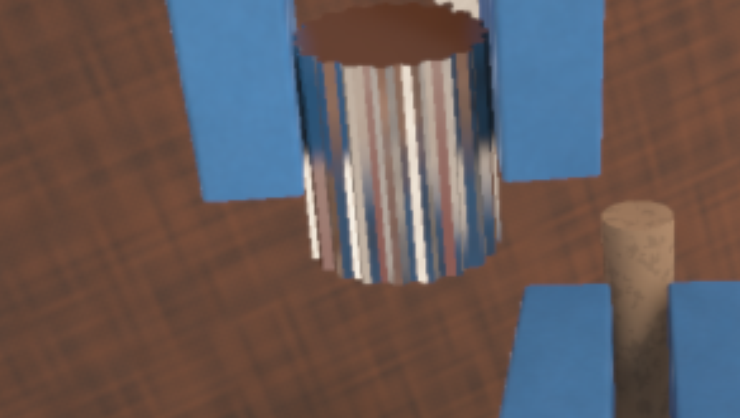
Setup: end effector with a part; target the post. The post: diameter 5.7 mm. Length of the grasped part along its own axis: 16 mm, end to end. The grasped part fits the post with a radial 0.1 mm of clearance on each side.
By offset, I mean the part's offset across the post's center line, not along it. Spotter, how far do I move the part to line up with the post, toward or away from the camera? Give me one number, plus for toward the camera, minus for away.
-8.6 mm
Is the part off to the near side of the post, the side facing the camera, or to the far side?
near
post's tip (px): [637, 215]
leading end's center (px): [406, 244]
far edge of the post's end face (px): [635, 200]
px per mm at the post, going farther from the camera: 5.2
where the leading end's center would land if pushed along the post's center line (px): [408, 271]
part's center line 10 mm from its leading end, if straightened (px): [396, 118]
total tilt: 0.0°
